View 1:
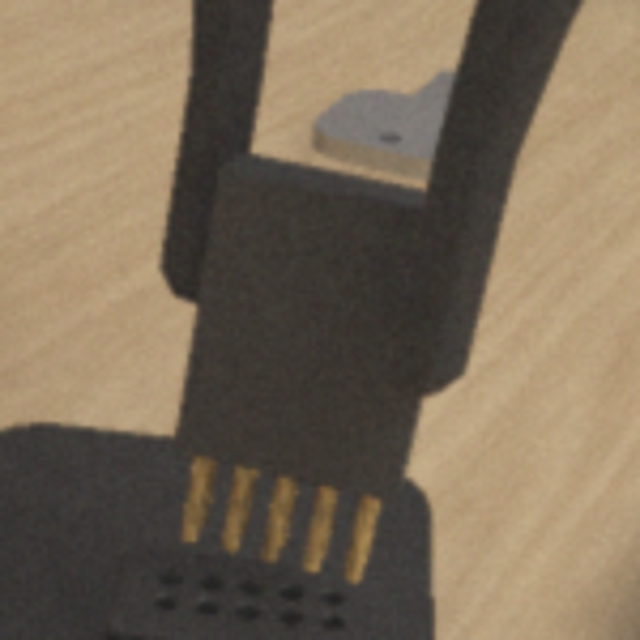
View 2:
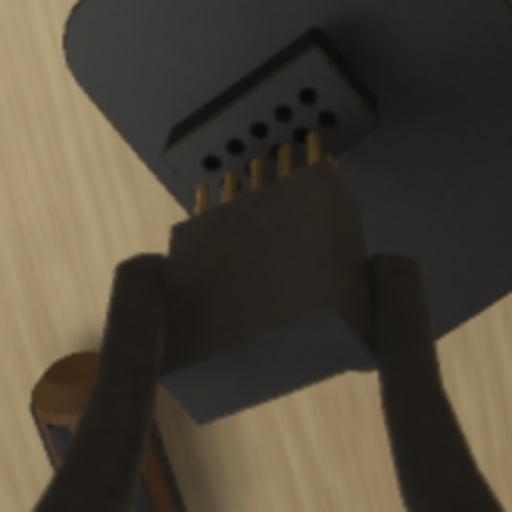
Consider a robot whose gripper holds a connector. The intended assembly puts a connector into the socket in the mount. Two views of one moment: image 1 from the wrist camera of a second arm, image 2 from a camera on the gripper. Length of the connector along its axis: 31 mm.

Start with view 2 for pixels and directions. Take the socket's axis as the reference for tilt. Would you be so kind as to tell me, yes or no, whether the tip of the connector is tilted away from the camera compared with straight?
No
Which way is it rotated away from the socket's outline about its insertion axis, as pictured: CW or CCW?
CW
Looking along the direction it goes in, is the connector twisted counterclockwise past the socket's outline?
No.
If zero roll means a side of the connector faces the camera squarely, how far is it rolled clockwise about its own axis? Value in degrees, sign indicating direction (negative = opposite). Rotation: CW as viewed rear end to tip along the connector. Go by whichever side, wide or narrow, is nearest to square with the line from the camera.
-30
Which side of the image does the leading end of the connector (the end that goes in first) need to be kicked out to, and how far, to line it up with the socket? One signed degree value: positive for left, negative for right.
-5°
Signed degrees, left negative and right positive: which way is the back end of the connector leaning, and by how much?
+5°
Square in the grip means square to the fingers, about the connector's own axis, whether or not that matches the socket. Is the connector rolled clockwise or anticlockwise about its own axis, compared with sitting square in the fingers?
Anticlockwise
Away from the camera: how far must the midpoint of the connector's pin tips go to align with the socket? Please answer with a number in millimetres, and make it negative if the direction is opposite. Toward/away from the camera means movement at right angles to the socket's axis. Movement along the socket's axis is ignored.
-2
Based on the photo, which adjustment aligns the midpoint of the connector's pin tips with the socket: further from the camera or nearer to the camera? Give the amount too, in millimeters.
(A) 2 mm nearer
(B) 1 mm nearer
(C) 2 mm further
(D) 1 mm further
A
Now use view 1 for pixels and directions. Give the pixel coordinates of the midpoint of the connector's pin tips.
[273, 550]
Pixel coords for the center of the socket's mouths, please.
[249, 599]
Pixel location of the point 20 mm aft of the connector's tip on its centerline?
[319, 323]
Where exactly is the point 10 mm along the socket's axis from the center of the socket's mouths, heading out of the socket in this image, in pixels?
[260, 501]
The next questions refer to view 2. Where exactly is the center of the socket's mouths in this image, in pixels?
[268, 142]
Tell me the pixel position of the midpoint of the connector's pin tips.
[265, 174]
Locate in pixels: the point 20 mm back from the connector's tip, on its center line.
[265, 290]
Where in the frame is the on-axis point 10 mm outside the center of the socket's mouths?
[263, 176]
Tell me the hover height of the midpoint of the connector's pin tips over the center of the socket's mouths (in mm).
4
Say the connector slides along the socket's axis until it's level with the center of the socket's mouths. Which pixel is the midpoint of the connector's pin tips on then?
[268, 160]
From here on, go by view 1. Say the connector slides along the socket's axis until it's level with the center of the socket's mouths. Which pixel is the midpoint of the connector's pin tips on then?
[268, 589]
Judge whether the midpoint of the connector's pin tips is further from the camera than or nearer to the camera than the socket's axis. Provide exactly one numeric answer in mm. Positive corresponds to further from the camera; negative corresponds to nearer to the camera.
2
